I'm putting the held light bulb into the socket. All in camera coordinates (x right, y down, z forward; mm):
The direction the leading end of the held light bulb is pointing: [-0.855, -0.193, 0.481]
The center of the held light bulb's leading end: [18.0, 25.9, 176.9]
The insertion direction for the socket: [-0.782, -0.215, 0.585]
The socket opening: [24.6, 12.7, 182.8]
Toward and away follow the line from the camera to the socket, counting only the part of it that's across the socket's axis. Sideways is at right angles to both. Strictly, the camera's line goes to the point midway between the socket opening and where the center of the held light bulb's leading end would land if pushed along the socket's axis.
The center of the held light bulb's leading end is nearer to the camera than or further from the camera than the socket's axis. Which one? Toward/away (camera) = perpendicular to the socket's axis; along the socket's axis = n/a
nearer

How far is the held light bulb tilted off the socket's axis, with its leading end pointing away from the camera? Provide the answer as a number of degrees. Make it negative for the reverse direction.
-7

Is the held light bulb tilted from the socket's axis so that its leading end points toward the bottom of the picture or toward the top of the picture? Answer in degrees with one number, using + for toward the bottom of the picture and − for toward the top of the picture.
3

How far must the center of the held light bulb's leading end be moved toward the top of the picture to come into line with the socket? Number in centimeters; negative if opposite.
1.50
